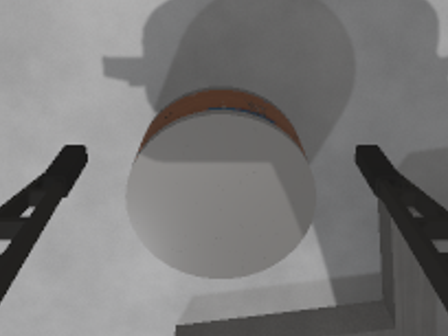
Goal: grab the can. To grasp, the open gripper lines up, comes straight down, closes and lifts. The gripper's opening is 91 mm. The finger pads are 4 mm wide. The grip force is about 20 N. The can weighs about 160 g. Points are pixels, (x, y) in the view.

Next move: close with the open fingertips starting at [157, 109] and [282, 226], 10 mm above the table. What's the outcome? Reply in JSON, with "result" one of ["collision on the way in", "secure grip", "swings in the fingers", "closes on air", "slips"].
{"result": "secure grip"}
